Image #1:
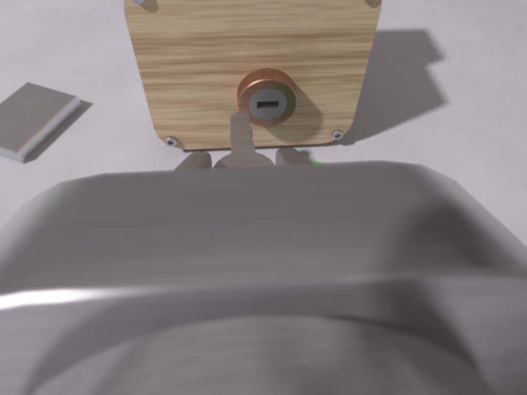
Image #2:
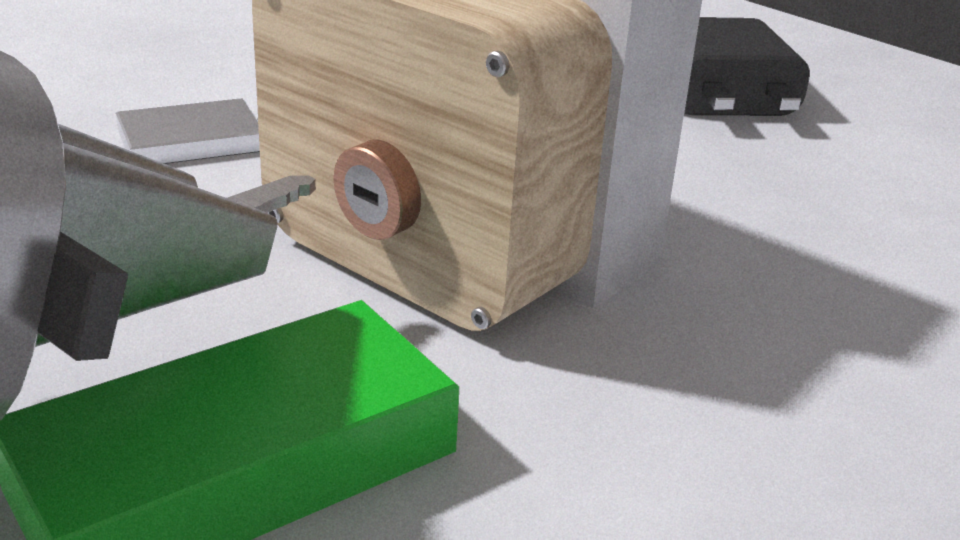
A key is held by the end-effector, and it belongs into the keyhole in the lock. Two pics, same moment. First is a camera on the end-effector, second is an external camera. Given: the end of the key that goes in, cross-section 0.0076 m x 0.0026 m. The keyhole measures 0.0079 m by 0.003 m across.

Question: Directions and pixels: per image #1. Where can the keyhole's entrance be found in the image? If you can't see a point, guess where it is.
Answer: (267, 104)
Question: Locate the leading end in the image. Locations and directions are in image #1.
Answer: (241, 114)
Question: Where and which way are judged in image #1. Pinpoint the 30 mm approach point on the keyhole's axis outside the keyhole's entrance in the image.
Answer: (276, 166)
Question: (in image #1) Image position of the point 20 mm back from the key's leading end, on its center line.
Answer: (243, 154)
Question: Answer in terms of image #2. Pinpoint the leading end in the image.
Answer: (312, 182)
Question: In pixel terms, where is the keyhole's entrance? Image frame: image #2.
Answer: (365, 194)
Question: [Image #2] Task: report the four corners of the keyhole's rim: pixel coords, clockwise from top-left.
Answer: (353, 182), (378, 194), (378, 206), (353, 194)
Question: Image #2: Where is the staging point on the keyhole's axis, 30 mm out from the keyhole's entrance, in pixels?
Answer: (258, 241)
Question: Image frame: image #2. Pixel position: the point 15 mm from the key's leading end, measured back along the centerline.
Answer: (257, 202)
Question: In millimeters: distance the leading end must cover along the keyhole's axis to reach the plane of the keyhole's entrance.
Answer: 6.9 mm
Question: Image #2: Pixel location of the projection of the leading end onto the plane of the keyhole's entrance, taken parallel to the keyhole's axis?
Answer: (335, 173)
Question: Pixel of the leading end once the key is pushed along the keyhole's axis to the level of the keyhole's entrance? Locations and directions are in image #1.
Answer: (240, 101)
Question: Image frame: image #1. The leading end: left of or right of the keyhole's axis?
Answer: Left
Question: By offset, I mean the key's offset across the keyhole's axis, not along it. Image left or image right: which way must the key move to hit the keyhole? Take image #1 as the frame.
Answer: Image right
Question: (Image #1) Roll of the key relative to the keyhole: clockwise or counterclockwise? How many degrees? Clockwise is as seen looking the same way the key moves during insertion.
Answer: Counterclockwise, 1°
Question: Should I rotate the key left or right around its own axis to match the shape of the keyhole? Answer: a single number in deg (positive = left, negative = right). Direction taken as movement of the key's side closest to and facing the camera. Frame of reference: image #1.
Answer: -1
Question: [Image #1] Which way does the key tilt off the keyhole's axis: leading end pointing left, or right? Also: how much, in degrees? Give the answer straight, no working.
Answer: Right, 1°
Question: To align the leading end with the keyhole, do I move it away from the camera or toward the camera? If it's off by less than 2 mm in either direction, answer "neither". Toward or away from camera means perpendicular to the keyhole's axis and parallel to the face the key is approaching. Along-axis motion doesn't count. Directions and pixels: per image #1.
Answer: Away
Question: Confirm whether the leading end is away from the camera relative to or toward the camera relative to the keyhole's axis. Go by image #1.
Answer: Toward
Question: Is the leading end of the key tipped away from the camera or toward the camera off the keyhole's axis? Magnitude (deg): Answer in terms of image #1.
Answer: Away, 2°
